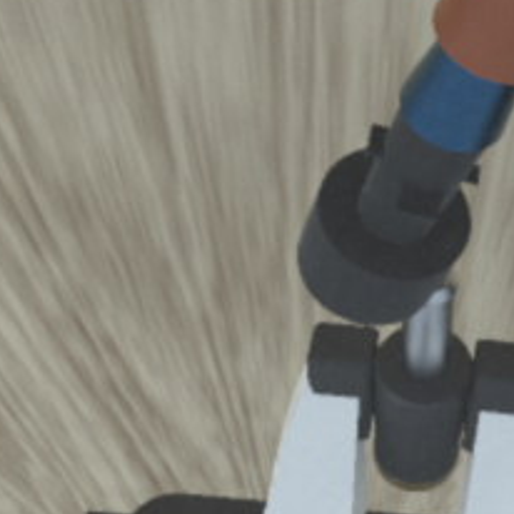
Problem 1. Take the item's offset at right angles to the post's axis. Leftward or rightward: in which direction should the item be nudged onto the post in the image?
Rightward
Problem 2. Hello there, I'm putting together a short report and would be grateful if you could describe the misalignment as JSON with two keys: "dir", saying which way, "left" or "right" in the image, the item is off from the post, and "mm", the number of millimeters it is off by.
{"dir": "left", "mm": 7}
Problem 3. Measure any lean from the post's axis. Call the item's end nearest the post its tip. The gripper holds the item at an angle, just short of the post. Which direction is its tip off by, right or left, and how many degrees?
Left, 14 degrees
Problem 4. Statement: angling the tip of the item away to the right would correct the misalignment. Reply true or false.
true
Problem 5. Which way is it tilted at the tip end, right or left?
left
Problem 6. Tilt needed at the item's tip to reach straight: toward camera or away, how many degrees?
Toward, 4°
